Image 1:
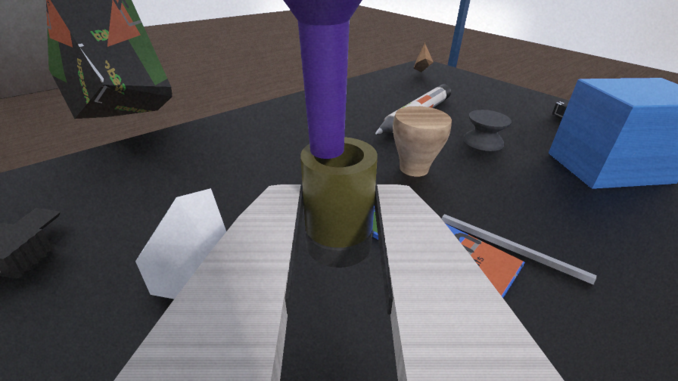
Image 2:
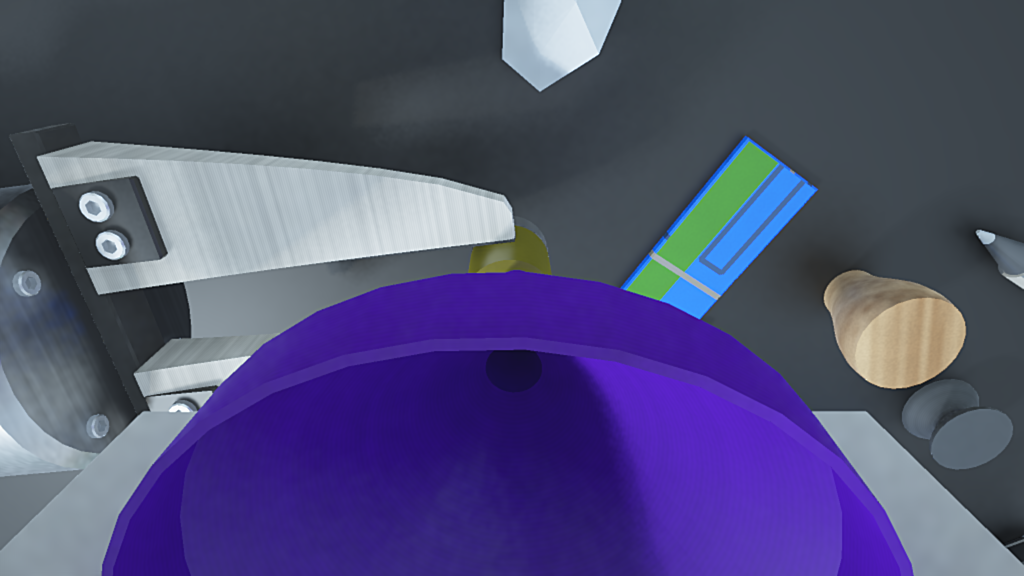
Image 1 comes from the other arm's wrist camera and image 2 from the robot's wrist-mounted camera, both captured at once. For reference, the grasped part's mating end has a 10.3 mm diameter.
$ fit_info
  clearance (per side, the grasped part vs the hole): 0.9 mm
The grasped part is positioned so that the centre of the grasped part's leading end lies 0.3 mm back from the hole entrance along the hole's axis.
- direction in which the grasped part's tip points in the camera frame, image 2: [0.03, -0.41, 0.91]
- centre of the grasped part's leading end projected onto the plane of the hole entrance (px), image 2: x=516, y=288
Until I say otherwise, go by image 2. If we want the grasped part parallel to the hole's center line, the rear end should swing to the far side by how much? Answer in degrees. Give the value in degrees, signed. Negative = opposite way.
0
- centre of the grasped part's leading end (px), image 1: x=327, y=149
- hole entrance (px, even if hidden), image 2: x=509, y=302
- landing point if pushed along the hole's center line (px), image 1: x=327, y=150
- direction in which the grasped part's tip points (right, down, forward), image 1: [0.00, 0.81, 0.59]
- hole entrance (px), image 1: x=338, y=154
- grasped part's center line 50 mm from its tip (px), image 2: x=510, y=456
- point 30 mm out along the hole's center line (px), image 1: x=338, y=20
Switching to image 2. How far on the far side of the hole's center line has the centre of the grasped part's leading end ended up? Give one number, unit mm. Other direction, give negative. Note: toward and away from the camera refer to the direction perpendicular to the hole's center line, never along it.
-3.1
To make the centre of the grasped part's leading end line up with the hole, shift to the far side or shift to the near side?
far side
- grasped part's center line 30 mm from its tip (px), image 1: x=323, y=17
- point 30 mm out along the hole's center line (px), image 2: x=509, y=385
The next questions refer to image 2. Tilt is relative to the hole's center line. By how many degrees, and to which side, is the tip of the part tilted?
2° to the right
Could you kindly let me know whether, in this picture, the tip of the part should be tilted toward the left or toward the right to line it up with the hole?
The tip should be tilted toward the left.
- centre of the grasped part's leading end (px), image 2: x=516, y=289
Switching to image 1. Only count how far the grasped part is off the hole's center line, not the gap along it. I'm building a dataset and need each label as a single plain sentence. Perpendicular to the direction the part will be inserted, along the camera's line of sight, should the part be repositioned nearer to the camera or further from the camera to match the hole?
It should be repositioned nearer to the camera.
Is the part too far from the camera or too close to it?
Too far from the camera, by 1.8 mm.
